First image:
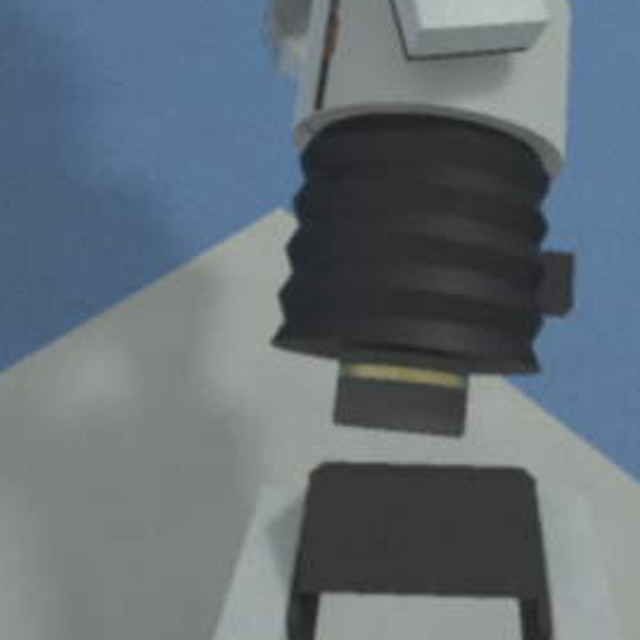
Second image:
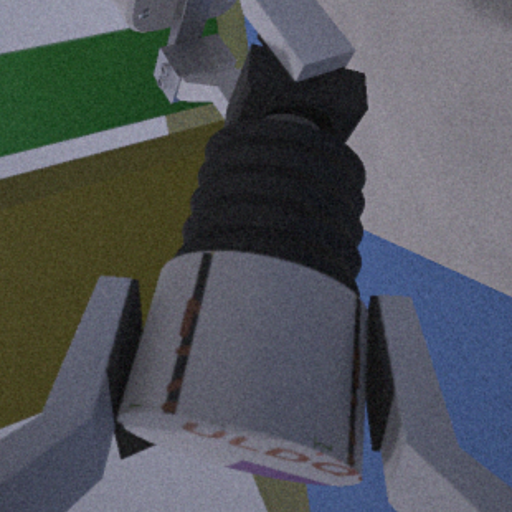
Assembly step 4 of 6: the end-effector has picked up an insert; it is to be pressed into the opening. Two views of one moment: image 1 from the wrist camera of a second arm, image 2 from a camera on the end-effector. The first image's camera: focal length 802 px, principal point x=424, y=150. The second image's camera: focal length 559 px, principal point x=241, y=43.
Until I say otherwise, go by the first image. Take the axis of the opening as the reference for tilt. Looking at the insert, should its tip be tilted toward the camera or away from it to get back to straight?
toward

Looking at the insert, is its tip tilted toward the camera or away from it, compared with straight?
away

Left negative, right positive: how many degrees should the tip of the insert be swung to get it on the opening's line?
4°

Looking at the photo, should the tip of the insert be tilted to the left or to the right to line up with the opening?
To the right.

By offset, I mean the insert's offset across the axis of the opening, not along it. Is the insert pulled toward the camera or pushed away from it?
pulled

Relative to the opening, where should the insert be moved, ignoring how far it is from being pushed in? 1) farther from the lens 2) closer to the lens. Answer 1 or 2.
1

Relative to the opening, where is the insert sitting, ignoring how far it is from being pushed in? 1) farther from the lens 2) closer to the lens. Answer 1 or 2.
2

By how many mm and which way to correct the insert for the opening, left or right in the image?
3.9 mm right

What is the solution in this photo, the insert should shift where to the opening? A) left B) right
B

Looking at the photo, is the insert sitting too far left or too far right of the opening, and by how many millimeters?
Too far left, 3.9 mm
